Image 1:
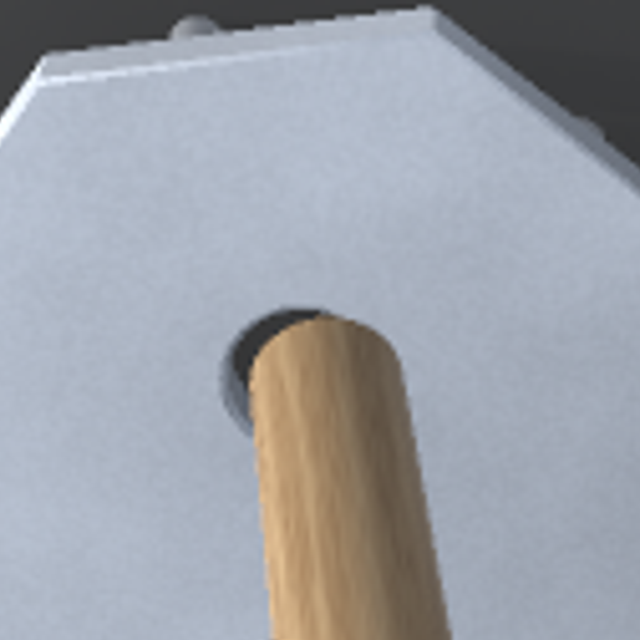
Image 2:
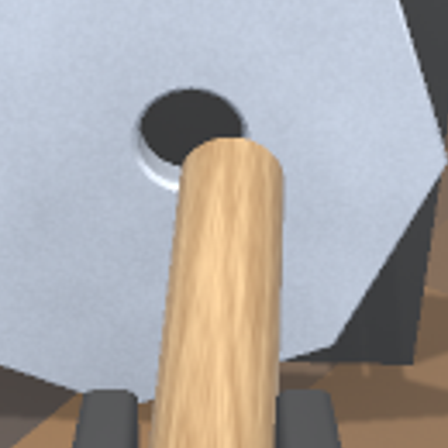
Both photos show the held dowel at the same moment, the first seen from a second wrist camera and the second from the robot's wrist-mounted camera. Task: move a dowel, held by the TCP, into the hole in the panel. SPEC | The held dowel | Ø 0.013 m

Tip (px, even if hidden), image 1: (325, 374)
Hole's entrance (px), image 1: (304, 383)
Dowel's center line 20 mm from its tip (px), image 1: (345, 519)
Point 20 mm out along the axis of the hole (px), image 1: (299, 506)
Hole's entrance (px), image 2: (190, 141)
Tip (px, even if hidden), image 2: (232, 174)
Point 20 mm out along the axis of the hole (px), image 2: (189, 223)
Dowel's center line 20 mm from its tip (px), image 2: (225, 277)
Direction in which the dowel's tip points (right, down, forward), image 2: [0.05, -0.71, 0.71]
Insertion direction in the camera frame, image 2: [0.00, -0.63, 0.78]
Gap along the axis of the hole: 7.1 mm
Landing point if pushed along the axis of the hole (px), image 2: (231, 147)
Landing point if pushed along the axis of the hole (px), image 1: (326, 333)
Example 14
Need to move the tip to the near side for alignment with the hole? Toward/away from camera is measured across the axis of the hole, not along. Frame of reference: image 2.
Yes
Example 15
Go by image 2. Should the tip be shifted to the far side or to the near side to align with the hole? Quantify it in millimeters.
0.8 mm to the near side
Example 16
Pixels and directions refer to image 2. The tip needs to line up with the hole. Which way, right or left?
Left
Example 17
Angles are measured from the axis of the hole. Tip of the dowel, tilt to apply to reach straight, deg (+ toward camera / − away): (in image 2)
-6°
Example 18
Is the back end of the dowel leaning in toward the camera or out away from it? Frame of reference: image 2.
away
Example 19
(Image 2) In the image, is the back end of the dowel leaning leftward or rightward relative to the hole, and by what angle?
Leftward, 3°
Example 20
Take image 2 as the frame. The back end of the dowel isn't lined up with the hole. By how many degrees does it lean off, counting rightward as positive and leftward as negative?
-3°
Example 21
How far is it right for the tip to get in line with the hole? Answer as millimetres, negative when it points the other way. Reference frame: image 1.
-1.7
